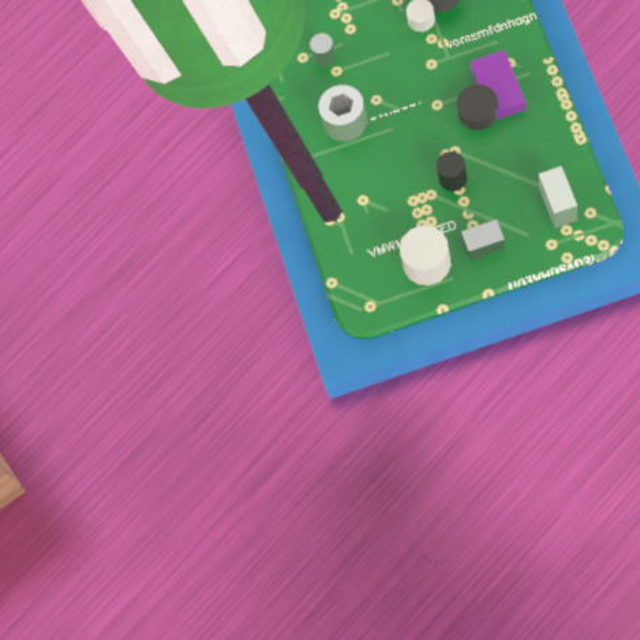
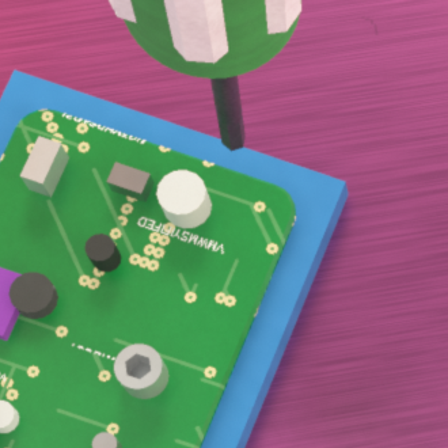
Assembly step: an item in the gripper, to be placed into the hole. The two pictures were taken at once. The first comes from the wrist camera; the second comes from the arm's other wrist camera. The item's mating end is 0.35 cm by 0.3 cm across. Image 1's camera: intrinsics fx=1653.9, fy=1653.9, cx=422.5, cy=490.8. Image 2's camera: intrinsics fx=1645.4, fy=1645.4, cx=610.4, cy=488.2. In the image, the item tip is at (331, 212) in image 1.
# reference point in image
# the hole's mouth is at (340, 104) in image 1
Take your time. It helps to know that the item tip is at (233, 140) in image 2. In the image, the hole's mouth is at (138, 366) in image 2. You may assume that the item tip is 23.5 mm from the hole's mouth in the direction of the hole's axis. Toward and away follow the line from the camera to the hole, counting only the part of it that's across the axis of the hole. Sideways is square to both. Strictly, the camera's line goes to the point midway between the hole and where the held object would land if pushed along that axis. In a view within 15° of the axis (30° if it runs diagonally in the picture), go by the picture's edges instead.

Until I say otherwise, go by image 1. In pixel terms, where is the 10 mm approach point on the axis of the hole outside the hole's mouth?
(331, 70)

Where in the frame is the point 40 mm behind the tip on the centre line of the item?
(236, 57)

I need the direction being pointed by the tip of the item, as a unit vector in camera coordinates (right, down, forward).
[0.23, 0.30, 0.93]

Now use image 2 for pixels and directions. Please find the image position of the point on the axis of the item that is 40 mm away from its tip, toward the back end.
(214, 17)

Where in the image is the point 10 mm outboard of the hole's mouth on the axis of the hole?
(123, 344)

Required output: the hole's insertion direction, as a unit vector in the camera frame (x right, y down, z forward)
[-0.06, 0.24, 0.97]

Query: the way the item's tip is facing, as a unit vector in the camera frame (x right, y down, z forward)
[-0.17, 0.16, 0.97]

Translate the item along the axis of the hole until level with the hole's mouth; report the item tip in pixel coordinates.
(257, 207)

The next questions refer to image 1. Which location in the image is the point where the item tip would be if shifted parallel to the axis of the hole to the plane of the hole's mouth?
(353, 283)

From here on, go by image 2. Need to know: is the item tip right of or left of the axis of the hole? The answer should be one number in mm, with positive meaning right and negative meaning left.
+26.9

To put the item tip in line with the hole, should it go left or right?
Left

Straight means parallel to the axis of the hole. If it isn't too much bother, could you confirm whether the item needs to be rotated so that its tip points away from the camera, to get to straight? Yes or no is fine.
No

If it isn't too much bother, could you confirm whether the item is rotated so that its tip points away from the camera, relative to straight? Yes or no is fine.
Yes

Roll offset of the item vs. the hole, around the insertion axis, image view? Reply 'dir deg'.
cw 19

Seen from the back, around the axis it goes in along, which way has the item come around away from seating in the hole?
Clockwise

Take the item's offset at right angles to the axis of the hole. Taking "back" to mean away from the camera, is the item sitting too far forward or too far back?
too far back

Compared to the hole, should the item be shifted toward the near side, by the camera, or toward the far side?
Toward the near side, 15.6 mm.

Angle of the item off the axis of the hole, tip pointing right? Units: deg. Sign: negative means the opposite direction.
-3

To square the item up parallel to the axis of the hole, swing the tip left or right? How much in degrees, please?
Right, 3°
